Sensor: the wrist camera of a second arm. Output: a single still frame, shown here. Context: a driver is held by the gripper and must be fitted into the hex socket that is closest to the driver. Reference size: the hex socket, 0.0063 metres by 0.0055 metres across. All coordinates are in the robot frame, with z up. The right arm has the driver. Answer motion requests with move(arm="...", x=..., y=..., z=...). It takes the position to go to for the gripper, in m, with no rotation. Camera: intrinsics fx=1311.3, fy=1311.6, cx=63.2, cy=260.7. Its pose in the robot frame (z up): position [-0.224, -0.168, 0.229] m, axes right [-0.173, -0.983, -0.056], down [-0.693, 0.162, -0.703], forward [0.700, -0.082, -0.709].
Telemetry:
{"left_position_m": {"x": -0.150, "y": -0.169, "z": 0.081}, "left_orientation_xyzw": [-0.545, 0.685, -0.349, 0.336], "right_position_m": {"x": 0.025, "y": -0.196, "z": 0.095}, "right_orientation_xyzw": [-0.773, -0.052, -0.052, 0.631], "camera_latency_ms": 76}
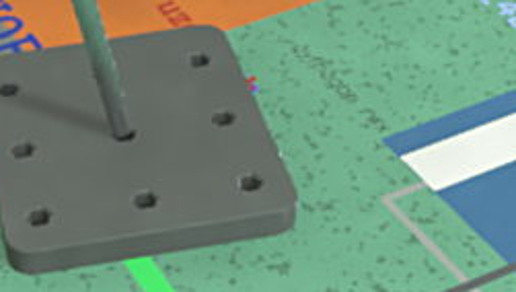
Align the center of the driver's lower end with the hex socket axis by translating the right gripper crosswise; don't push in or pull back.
move(arm="right", x=0.026, y=-0.196, z=0.095)
